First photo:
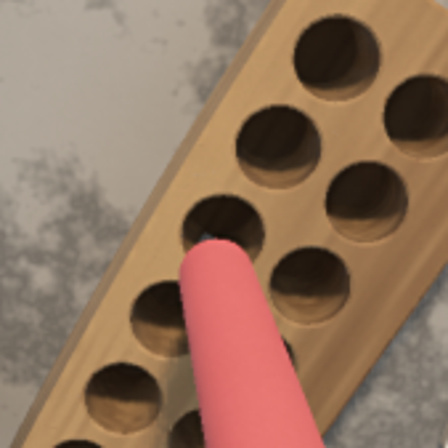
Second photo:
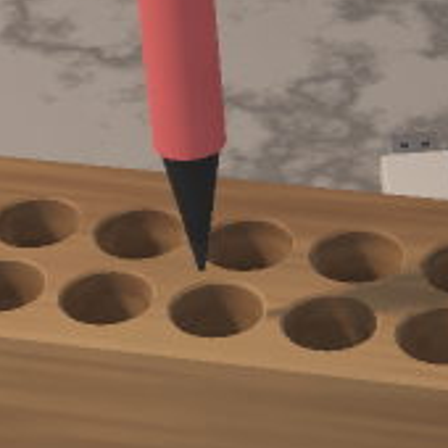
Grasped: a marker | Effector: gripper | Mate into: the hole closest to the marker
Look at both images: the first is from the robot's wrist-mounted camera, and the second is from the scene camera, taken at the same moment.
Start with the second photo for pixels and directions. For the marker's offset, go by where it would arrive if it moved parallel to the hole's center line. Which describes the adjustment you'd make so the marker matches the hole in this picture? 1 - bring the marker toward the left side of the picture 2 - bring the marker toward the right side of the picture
2

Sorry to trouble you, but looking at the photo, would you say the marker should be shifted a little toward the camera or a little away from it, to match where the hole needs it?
away

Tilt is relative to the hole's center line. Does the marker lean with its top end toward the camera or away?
away
